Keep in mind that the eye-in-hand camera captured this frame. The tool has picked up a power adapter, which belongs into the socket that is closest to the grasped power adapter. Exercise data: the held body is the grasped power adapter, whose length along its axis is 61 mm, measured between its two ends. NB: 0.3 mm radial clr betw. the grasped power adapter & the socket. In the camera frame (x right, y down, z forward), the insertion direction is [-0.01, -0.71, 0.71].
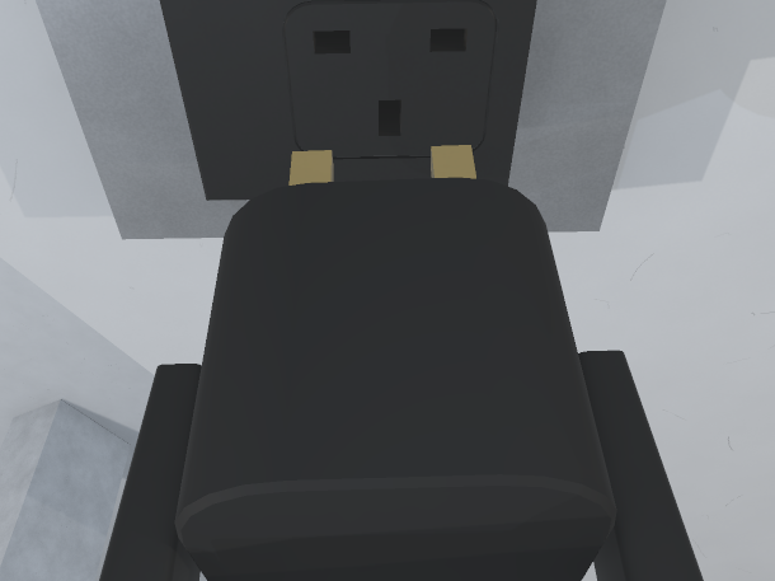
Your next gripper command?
Swing the power adapter's tail end 4 degrees nearer to the camera, pivoting on its tip. Move the power adapter 0.002 m to the right and 0.003 m nearer to the camera. Then push it straight in.
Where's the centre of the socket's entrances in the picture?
x=389, y=86
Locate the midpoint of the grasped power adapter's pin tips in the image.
x=383, y=199
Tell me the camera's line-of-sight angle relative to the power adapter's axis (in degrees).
43 degrees
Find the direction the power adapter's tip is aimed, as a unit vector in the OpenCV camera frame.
[-0.01, -0.75, 0.66]
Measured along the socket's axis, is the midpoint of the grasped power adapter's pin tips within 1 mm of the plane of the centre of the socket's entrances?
No
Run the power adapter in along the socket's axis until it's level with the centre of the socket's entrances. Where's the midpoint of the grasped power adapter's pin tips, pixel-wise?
x=379, y=101
